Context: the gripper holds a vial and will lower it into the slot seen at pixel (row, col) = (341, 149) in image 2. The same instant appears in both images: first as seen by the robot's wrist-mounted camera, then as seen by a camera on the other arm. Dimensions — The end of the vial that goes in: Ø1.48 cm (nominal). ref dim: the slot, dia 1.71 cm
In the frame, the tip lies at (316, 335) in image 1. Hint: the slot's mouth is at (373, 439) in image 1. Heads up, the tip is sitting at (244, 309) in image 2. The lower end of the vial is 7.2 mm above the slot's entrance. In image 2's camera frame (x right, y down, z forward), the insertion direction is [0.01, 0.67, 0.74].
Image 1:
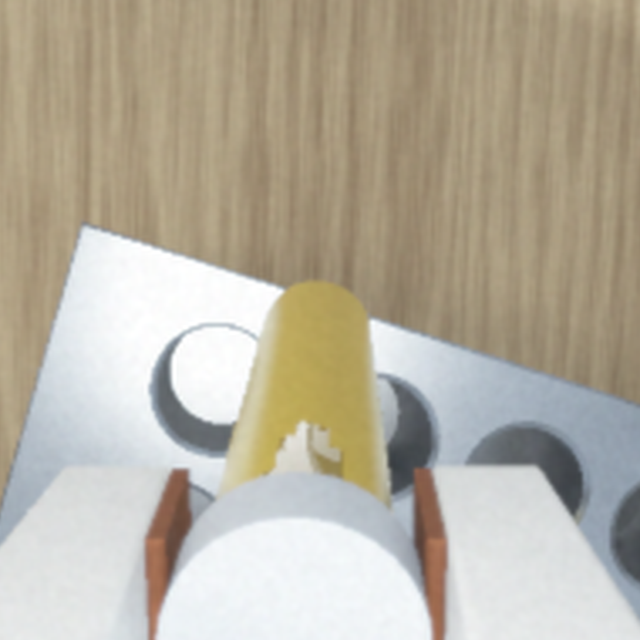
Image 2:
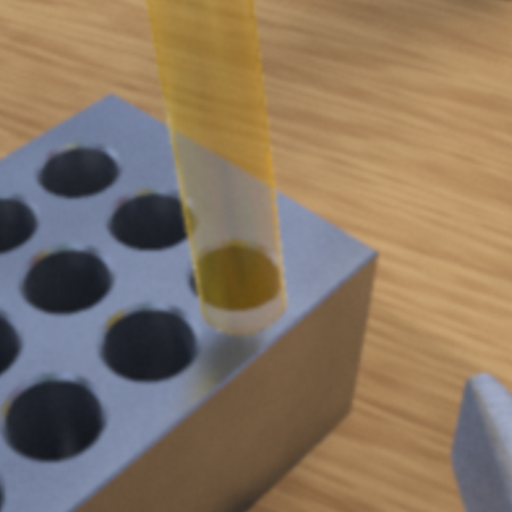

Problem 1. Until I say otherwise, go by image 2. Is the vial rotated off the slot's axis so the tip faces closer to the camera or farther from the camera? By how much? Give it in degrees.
8° closer
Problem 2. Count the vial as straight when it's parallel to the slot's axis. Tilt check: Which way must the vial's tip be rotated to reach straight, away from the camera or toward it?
The tip must be rotated 8° away from the camera.
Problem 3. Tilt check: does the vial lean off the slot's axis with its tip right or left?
Right
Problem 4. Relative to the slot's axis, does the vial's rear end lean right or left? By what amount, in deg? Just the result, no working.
7° left
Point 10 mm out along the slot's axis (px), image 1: (380, 447)
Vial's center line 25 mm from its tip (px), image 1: (313, 376)
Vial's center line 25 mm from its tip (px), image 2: (227, 190)
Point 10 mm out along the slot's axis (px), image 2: (146, 303)
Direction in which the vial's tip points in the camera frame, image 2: [0.13, 0.75, 0.64]
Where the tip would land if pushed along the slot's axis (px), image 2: (243, 336)
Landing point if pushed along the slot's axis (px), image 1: (313, 334)
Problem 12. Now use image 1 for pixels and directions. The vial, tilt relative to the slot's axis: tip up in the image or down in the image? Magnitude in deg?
10° up
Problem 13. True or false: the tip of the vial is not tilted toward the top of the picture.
False
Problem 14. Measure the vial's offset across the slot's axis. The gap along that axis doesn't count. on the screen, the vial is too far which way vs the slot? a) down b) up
b
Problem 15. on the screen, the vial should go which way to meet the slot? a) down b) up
a
